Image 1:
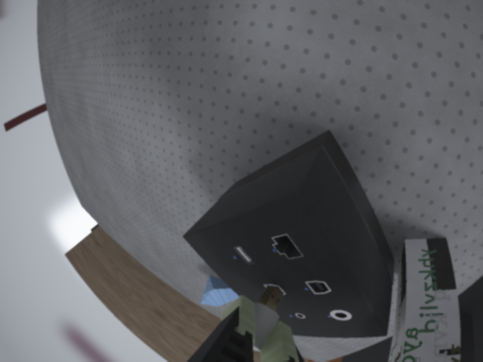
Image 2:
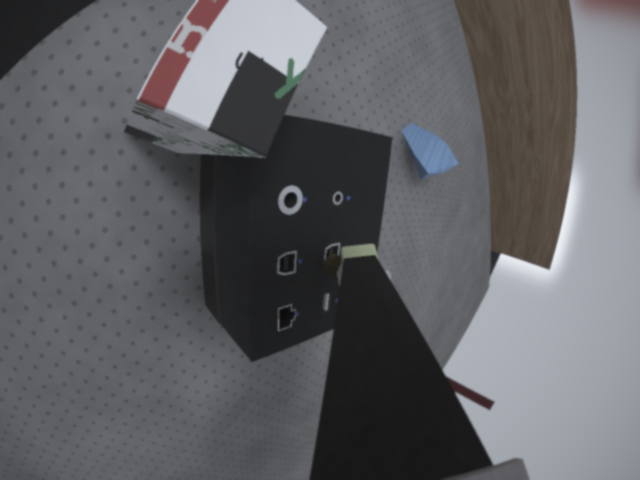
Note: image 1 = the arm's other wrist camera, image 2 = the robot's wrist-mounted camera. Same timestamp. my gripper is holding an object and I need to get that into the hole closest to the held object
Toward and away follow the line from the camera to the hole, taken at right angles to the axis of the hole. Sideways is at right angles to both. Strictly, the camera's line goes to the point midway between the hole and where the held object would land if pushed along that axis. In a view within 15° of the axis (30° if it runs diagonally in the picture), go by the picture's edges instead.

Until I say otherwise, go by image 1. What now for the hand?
Turn the object 17° clockwise, as seen from its rear end. Move the object 5.2 mm to the far side. Then guide it straight in.
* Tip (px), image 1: (276, 290)
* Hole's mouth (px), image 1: (275, 290)
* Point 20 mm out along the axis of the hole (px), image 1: (258, 321)
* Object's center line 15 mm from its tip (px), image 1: (262, 315)
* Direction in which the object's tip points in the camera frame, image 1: [0.48, -0.51, 0.71]
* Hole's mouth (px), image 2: (332, 254)
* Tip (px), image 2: (328, 263)
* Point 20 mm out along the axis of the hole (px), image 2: (362, 268)
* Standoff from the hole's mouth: 2.8 mm
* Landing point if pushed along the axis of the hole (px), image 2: (324, 261)
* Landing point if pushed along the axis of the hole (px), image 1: (278, 286)
